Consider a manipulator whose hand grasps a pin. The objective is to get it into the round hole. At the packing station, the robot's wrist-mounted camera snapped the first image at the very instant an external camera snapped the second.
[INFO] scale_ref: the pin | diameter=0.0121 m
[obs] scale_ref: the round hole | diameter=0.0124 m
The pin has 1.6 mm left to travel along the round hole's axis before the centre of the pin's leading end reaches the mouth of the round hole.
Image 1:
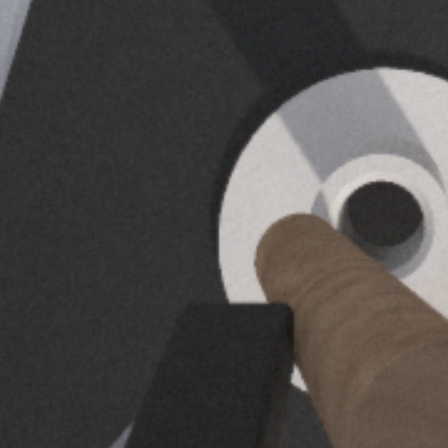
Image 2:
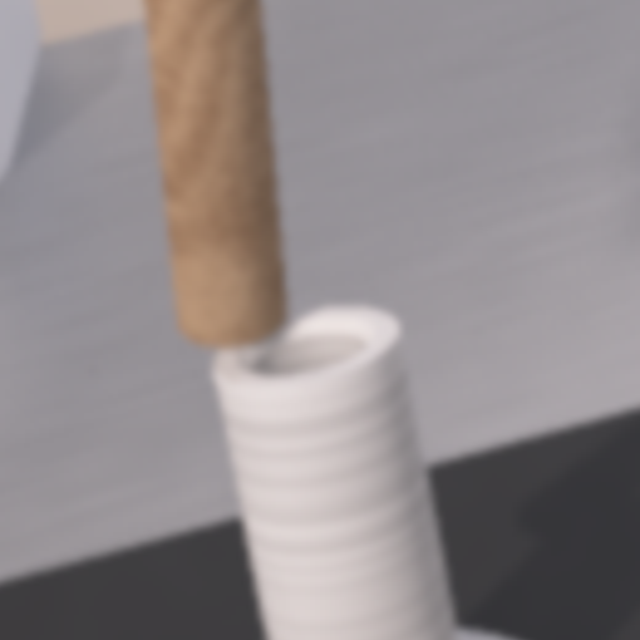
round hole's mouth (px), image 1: (380, 227)
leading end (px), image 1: (299, 258)
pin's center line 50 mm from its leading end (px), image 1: (371, 352)
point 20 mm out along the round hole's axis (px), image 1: (373, 252)
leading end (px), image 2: (232, 316)
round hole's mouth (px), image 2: (306, 345)
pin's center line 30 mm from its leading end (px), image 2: (209, 75)
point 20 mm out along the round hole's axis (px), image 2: (271, 169)
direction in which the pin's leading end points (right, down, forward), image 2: [0.02, 0.92, 0.40]
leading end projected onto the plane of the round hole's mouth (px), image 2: (235, 329)
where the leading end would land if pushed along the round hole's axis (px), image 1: (300, 256)
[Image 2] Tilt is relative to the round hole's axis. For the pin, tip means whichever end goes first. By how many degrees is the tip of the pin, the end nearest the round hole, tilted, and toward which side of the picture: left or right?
5° to the left
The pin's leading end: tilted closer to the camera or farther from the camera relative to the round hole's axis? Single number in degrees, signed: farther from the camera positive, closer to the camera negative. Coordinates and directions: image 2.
13
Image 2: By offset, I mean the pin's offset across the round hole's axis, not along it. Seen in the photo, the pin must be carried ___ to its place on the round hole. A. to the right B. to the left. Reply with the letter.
A
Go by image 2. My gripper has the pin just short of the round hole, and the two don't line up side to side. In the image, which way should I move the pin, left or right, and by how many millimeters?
Right, 7 mm
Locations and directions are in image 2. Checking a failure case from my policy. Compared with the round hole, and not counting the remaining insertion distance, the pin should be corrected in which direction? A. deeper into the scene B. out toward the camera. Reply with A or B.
B
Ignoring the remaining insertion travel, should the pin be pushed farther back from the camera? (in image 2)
No.
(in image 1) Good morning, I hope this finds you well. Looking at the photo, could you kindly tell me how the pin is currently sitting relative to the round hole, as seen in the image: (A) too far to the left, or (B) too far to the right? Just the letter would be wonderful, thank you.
A
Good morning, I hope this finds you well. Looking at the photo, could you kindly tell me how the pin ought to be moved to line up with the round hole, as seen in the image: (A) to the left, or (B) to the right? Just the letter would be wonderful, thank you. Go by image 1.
B
